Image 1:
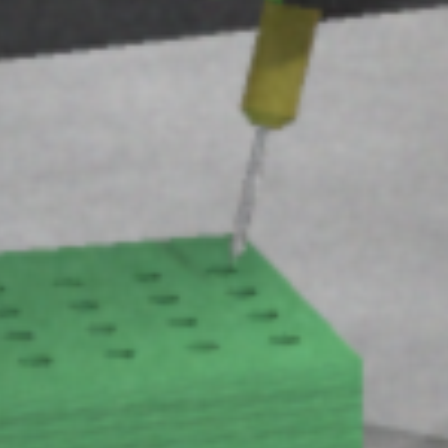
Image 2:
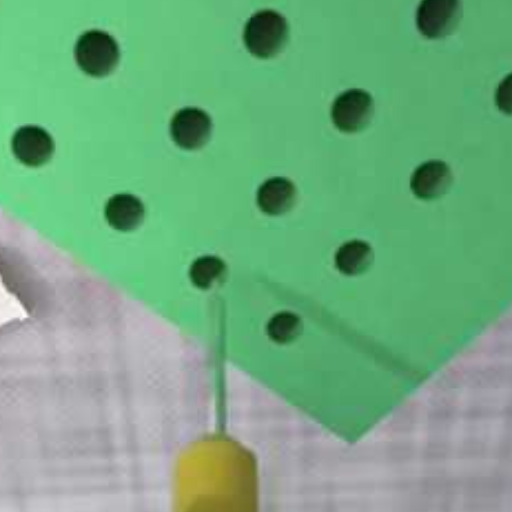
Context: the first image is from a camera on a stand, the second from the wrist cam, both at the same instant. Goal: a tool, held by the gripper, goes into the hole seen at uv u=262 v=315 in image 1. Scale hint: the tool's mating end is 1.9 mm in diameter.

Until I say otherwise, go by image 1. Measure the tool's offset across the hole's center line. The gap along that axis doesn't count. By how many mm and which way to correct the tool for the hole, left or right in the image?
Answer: 3.8 mm right
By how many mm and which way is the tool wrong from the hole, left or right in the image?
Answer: 3.8 mm left
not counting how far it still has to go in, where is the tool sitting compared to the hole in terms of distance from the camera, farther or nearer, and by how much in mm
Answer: farther, 9.6 mm
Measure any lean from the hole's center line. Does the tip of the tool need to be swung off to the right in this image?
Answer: Yes.
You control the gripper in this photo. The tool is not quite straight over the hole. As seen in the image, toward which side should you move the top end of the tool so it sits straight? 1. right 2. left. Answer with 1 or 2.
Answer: 2
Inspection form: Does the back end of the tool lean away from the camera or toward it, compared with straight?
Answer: The back end leans 18° away from the camera.
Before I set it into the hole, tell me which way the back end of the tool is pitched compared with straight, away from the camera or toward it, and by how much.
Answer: Away from the camera by 18°
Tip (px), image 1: (232, 267)
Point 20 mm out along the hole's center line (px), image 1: (261, 164)
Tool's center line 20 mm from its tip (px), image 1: (266, 117)
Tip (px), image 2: (214, 280)
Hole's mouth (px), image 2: (124, 212)
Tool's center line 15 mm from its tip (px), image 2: (215, 409)
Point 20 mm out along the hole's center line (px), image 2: (112, 319)
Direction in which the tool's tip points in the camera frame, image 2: [0.00, -0.90, 0.44]
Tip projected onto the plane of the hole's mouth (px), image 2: (214, 262)
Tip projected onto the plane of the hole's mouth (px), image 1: (232, 294)
